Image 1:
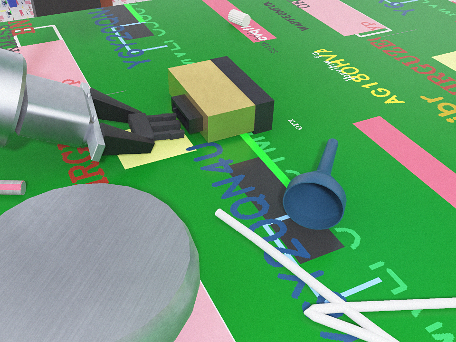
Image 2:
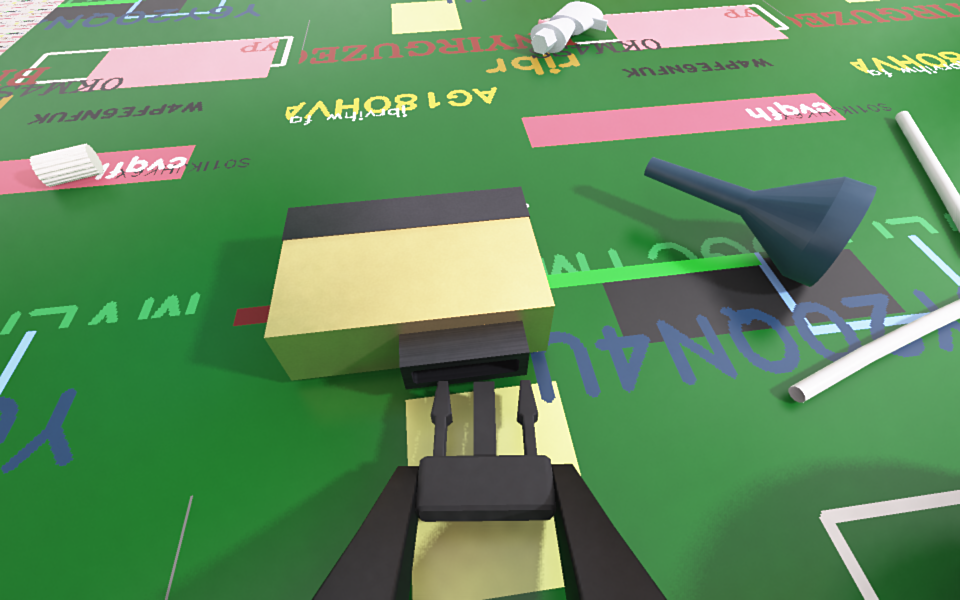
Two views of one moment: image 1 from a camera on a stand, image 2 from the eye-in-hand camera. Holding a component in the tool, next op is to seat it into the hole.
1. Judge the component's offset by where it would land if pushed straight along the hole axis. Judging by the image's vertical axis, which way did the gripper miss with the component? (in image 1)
Down
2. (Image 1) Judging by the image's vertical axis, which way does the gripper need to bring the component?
Up
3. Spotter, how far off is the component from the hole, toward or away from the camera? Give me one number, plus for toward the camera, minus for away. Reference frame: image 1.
+0.9 mm
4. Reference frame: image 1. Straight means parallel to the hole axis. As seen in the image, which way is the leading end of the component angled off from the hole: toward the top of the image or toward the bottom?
bottom
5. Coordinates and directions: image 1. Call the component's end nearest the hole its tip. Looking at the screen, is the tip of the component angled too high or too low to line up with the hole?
Too low
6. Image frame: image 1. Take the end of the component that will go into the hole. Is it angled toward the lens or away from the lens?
Toward the lens
